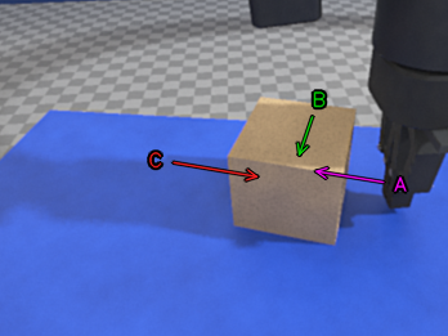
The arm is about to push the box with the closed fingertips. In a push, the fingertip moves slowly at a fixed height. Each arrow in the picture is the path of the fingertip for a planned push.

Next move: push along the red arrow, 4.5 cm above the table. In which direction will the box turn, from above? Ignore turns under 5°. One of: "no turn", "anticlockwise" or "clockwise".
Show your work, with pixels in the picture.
The push goes from (173, 162) to (256, 176).
In the picture, it goes mostly right.
The center of mass is at (295, 166). Projected to the push's height, it's at (295, 152).
The push's line passes below the center of mass.
Pushing right, below the center of mass, turns it counterclockwise.
Answer: anticlockwise
